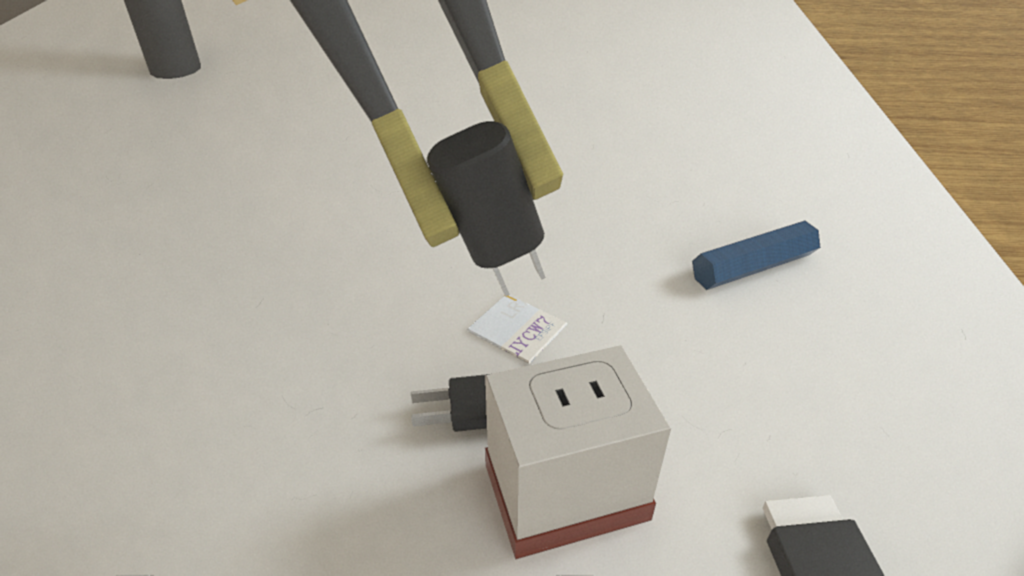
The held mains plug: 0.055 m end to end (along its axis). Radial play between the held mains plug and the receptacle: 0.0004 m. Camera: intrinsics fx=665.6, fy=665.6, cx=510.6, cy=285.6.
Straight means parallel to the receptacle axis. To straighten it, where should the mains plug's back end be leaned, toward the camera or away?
It should be leaned away from the camera.
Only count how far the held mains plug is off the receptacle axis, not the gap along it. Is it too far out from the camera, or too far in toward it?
Too far out from the camera, 10.7 mm.
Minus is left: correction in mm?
21.3 mm
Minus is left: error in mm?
-21.3 mm
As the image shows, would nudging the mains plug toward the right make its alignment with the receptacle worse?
No
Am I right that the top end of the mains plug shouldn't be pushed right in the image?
No
